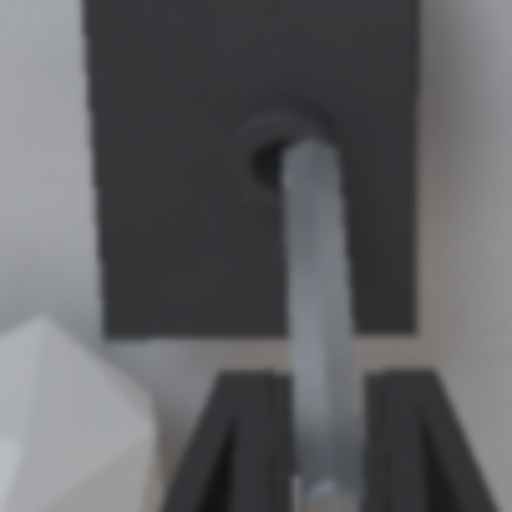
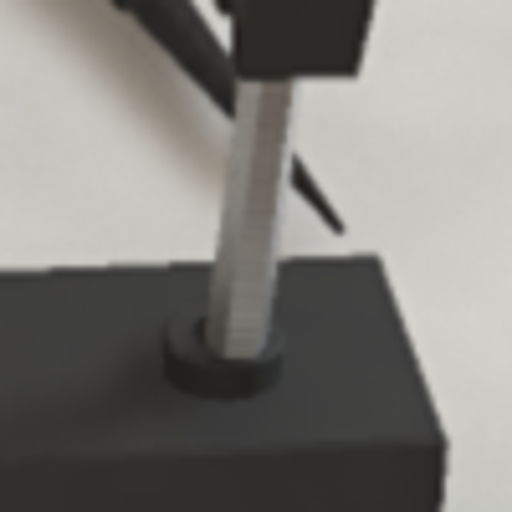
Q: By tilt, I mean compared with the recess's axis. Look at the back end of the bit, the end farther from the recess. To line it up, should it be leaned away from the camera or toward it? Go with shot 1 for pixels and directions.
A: Away
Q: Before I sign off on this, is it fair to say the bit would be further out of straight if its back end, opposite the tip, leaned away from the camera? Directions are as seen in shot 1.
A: No
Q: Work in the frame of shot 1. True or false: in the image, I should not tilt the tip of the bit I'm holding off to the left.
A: True
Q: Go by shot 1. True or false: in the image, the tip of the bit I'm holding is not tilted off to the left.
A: False
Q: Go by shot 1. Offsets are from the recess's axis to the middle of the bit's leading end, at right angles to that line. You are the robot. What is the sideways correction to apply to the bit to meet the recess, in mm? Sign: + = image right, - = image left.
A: -2.8 mm
